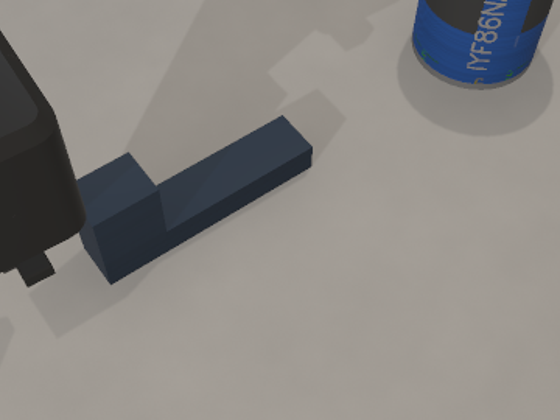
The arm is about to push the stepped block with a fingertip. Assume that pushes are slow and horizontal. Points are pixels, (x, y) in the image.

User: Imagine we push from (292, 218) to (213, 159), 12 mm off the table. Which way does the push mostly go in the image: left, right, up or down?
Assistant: left

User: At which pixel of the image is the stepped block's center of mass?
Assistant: (171, 201)

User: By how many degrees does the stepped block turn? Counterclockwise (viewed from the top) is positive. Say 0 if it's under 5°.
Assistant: 31
